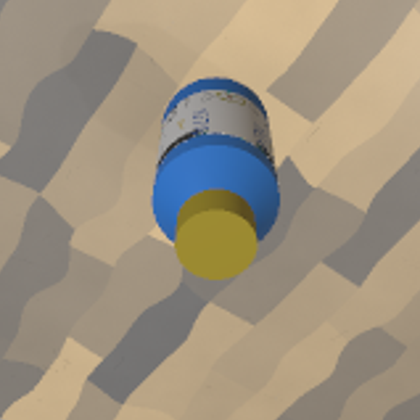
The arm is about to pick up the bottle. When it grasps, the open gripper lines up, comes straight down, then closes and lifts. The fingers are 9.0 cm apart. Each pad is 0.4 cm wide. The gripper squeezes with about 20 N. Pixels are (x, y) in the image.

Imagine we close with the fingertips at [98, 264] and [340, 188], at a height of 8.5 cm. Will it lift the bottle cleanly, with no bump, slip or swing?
Yes
